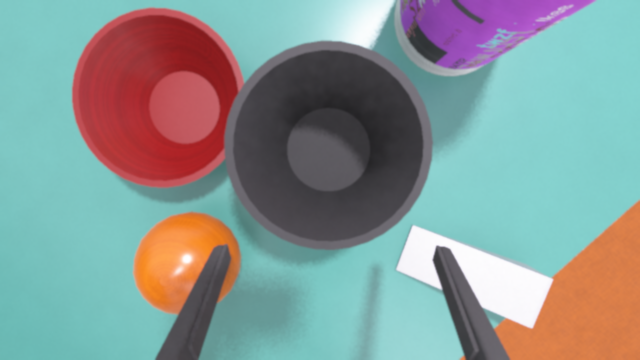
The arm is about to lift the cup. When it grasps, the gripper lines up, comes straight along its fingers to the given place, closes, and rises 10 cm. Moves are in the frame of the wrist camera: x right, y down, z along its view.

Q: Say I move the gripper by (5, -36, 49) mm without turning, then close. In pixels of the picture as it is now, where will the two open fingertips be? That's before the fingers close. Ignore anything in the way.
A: (263, 166) and (410, 165)

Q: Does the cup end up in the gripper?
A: Yes.

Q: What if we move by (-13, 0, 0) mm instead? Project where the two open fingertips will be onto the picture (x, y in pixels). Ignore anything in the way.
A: (197, 251) and (400, 252)

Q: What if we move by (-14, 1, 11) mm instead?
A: (204, 248) and (391, 249)

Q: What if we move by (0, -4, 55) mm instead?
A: (256, 223) and (398, 223)

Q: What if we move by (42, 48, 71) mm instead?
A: (329, 303) and (460, 305)

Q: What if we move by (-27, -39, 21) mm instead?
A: (185, 157) and (358, 156)

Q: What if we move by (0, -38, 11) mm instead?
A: (237, 157) and (424, 156)

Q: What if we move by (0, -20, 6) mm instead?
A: (233, 199) and (428, 199)

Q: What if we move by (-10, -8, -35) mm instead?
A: (161, 250) and (441, 252)
